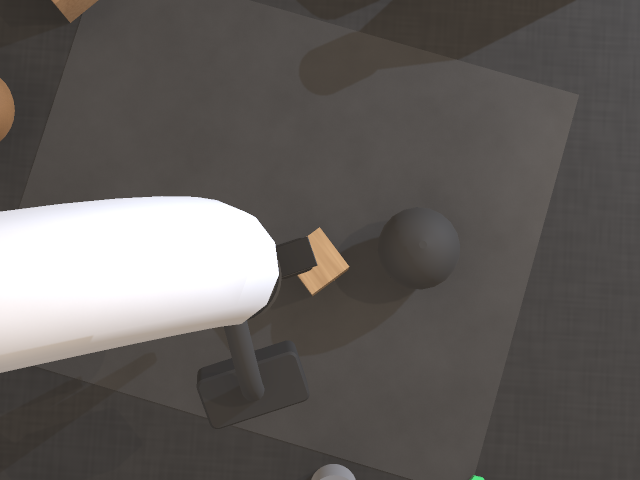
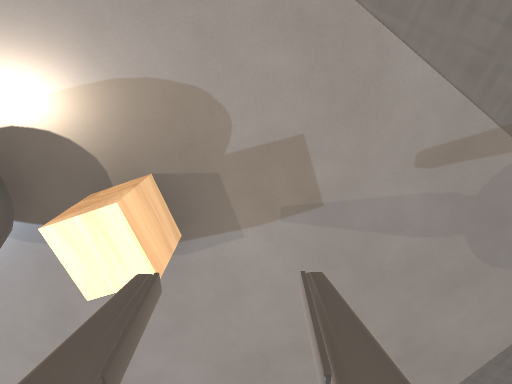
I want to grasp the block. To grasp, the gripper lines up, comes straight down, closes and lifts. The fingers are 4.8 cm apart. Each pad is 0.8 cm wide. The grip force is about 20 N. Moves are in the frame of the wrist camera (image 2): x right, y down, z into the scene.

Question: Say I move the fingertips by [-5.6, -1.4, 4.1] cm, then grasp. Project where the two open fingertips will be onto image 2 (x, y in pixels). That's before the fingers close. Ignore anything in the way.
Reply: [75, 226] and [172, 225]

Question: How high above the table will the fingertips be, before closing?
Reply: 1.3 cm

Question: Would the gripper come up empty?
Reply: No

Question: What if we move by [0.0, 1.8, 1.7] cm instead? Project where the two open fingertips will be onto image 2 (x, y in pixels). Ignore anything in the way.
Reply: [175, 312] and [293, 311]

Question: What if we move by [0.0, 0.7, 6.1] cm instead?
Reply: [197, 259] and [282, 258]

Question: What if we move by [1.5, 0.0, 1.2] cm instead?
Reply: [210, 272] and [334, 270]

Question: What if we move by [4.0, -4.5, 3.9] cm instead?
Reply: [270, 162] and [369, 161]
